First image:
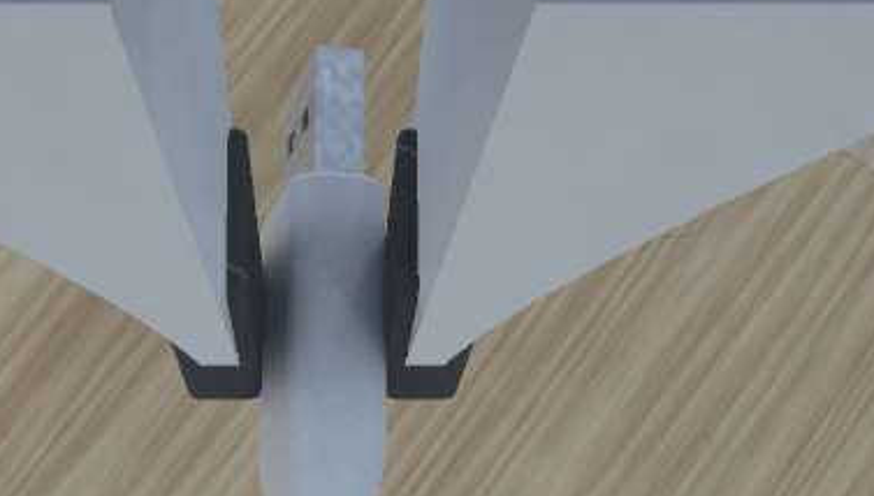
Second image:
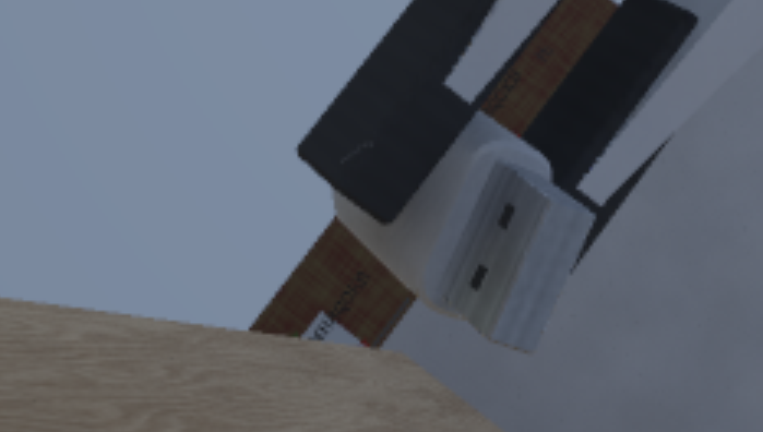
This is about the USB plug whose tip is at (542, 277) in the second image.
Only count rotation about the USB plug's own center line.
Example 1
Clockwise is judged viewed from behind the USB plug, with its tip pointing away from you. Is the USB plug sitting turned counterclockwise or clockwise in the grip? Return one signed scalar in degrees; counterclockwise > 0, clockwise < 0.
-14
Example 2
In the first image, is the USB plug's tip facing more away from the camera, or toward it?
away
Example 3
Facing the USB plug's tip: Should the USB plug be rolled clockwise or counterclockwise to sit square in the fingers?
clockwise
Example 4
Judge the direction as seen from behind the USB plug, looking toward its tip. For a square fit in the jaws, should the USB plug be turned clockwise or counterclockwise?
counterclockwise
